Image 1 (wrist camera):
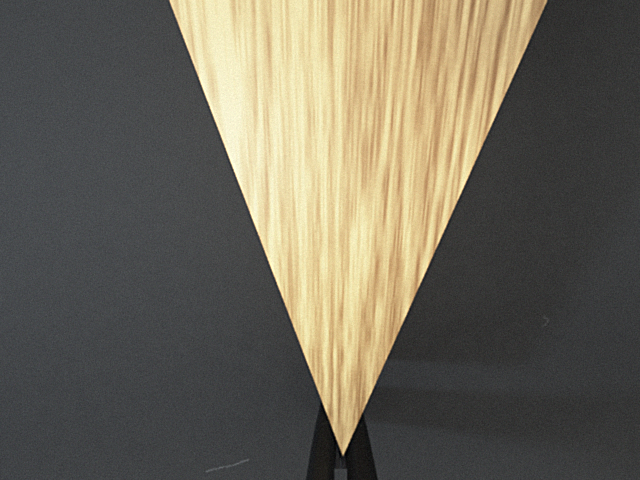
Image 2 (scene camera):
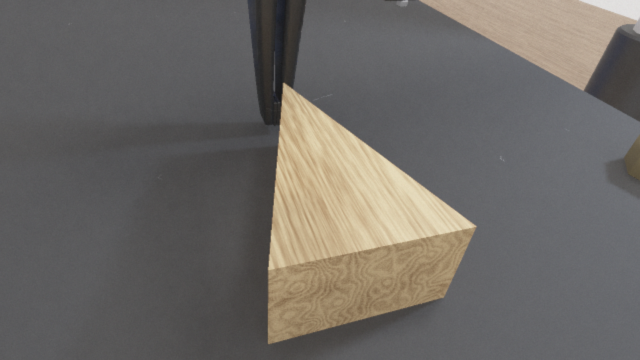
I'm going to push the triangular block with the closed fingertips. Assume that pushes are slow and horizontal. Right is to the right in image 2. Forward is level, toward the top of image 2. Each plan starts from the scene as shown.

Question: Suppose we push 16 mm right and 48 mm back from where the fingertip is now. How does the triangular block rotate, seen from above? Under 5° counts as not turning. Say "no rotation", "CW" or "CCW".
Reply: no rotation

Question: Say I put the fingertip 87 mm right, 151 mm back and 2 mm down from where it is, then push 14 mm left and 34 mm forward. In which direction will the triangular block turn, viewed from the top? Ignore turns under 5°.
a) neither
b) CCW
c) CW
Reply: b

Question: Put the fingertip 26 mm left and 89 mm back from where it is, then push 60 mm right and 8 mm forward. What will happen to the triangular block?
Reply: It slides, and turns clockwise by about 30° (seen from above).

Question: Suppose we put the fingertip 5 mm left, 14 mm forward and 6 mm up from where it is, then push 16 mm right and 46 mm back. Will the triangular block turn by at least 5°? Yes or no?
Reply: No

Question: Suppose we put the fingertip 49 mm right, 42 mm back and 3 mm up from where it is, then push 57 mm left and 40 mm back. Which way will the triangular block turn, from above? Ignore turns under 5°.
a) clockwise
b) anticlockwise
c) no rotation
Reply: b

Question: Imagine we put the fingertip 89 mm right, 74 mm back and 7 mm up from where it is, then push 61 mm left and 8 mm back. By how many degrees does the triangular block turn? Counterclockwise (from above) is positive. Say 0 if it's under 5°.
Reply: 23

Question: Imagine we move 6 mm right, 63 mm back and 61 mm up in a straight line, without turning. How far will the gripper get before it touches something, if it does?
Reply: About 18 mm

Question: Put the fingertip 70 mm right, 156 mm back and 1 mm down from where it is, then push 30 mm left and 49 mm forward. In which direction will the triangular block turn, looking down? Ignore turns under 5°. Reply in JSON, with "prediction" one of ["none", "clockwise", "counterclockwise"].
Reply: {"prediction": "none"}

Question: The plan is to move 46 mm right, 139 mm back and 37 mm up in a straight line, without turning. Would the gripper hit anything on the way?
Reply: Yes.

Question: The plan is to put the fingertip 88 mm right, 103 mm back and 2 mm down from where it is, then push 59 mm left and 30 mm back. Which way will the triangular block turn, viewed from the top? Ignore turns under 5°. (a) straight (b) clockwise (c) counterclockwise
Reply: b

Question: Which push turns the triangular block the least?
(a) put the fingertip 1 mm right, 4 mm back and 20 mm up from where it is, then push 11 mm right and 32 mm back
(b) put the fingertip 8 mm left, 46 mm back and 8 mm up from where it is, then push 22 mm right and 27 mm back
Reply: (a)

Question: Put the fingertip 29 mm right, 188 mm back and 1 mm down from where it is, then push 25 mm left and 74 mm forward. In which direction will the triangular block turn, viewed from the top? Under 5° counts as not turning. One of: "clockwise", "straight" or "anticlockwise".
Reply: clockwise

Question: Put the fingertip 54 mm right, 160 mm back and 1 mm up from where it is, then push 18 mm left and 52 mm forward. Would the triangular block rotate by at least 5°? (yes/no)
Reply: no
